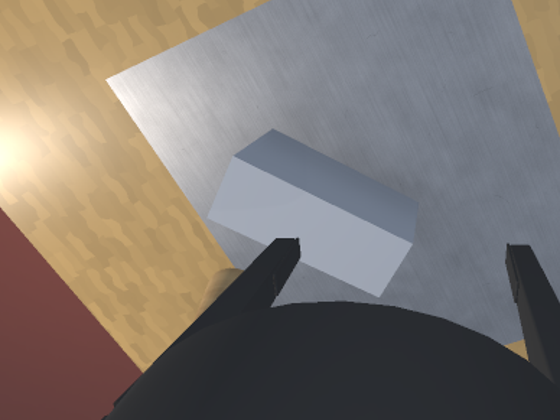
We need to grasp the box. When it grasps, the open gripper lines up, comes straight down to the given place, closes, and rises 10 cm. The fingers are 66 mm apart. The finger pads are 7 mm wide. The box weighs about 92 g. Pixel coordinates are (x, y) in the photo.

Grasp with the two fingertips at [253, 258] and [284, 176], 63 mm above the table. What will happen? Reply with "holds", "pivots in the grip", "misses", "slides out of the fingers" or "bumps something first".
misses
